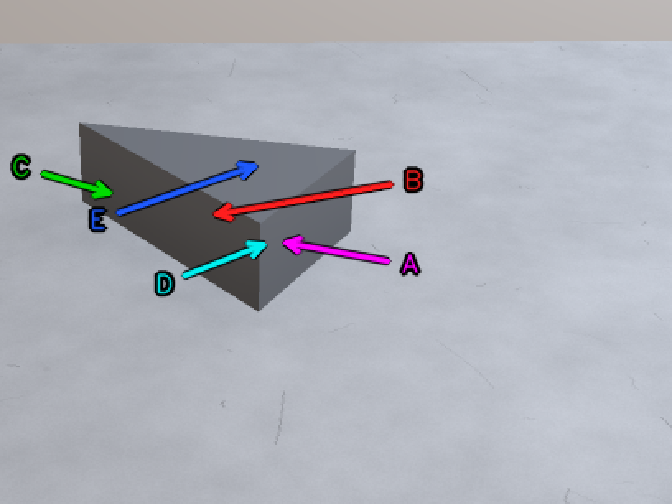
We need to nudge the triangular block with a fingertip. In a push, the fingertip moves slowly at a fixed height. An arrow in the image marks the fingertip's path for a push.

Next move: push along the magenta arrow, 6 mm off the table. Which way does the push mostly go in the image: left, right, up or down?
left

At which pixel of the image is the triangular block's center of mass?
(228, 204)

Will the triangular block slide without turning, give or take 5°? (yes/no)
yes
